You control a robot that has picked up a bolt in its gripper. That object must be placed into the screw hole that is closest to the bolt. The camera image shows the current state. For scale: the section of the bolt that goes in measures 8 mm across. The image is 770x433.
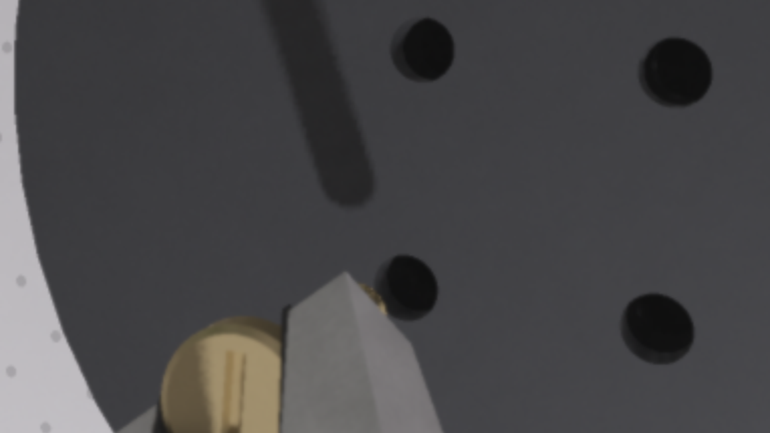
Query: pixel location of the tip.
[356, 312]
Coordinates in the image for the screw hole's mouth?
[405, 287]
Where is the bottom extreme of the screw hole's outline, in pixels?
[405, 321]
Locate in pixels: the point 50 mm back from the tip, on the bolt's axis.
[234, 405]
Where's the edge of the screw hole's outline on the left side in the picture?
[373, 285]
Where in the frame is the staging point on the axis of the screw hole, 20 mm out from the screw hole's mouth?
[363, 317]
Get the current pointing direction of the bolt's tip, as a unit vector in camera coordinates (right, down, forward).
[0.36, 0.05, 0.93]
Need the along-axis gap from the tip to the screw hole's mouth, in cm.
1.56 cm
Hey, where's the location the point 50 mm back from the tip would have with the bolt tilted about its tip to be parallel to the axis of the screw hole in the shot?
[203, 415]
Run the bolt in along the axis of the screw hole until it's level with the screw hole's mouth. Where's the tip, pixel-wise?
[390, 290]
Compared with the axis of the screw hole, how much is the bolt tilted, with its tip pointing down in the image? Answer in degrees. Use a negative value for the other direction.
1
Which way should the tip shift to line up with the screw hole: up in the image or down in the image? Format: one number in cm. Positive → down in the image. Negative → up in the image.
-0.05
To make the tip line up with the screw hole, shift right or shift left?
right
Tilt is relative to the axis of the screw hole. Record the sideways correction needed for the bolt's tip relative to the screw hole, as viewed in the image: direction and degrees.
Right, 4°
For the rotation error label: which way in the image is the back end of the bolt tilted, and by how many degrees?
Right, 4°
